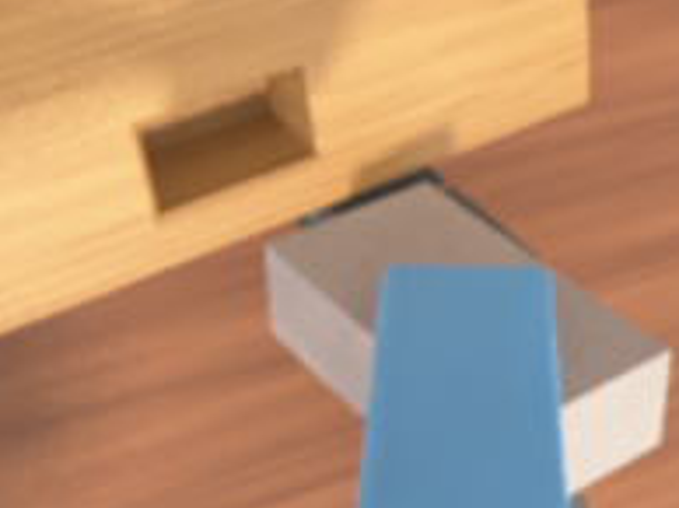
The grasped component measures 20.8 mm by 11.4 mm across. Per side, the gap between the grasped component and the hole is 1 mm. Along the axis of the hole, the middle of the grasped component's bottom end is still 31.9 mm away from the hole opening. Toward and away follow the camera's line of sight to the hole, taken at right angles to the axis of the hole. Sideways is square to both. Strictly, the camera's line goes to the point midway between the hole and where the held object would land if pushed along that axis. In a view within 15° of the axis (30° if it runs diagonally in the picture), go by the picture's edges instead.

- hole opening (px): (234, 143)
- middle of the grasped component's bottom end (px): (350, 256)
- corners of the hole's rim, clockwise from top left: (139, 127), (306, 69), (321, 158), (161, 218)
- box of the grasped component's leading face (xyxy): [264, 182, 426, 332]
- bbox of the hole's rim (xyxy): [139, 69, 321, 218]
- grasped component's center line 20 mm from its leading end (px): (462, 346)
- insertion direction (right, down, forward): [-0.52, -0.46, 0.72]
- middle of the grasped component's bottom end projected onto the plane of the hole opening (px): (232, 138)
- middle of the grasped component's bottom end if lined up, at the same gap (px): (352, 262)

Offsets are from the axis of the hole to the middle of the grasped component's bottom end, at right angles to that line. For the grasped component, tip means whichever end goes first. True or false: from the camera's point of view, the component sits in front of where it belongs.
True

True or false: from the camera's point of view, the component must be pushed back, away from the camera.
True

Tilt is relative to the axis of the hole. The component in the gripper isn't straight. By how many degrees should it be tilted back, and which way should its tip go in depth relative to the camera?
4°, tip away from the camera

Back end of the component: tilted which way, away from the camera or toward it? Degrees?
Away from the camera, 4°
